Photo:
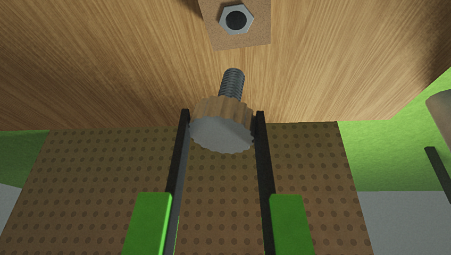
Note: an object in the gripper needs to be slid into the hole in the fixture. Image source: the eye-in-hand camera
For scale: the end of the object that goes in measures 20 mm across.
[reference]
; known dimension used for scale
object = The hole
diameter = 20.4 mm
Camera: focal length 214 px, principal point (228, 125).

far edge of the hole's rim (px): (236, 30)
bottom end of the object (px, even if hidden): (234, 75)
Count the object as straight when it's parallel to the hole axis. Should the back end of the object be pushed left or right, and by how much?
Right, 9°
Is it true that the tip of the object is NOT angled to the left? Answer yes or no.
yes
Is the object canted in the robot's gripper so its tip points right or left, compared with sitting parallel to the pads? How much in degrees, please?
right, 10°
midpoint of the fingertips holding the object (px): (222, 118)
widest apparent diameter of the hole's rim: 21 px
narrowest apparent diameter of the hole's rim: 19 px
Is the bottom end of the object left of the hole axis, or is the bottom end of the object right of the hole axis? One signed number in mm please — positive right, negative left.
-2.1
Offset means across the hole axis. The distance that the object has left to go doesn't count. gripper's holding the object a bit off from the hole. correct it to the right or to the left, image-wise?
to the right
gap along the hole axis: 54.8 mm
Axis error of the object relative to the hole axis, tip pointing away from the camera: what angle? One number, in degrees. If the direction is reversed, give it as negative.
7
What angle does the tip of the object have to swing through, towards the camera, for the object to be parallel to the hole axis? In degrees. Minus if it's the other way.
7
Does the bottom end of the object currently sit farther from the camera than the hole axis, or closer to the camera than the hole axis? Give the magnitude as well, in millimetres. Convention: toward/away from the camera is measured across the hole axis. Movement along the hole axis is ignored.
farther, 15.4 mm
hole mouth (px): (236, 20)
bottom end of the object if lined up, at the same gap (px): (236, 63)
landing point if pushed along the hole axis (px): (234, 34)
